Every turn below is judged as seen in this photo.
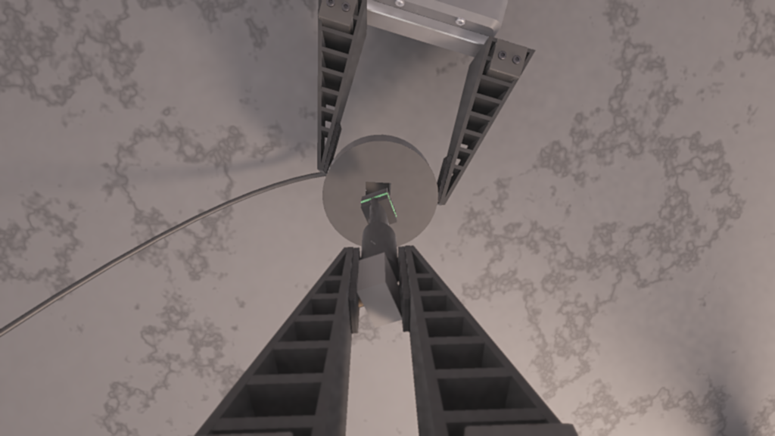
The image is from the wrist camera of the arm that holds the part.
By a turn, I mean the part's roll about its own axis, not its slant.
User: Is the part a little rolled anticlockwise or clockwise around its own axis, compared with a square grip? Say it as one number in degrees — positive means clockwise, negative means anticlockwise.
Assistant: -19
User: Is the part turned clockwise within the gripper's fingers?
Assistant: No
